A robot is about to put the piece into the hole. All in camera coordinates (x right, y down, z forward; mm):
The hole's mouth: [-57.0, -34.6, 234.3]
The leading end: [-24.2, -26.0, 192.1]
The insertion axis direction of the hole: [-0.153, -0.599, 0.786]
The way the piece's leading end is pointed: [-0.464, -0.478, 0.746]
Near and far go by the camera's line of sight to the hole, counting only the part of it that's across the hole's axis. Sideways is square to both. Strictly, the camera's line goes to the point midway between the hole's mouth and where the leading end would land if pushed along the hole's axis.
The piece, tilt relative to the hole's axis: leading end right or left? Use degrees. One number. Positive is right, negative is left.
-18
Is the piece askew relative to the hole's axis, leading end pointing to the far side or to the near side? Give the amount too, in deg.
6° to the far side
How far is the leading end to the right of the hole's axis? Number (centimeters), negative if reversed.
2.44
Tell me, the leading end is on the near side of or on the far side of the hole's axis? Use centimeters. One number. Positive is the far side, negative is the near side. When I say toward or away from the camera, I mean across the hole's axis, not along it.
-2.14
